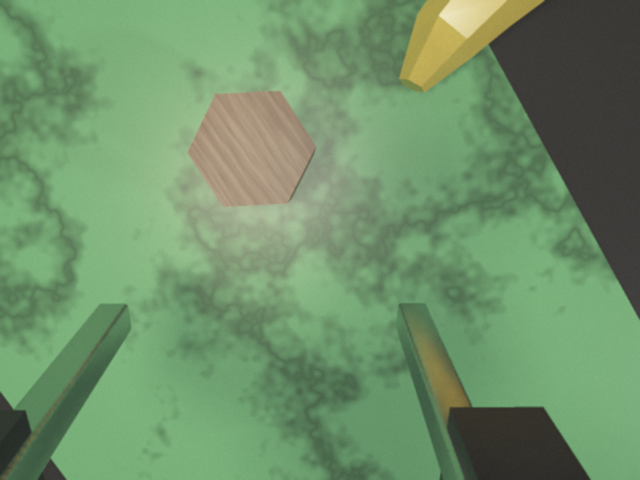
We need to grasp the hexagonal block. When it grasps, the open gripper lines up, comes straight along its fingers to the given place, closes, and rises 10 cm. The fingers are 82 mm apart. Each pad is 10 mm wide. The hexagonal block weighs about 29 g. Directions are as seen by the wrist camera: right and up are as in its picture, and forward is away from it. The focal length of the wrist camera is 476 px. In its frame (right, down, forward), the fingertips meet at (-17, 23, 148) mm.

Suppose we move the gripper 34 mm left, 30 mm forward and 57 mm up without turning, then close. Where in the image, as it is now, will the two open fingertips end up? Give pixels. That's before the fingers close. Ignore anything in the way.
(72, 150) and (293, 151)

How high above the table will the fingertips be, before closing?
18 mm

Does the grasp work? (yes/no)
no
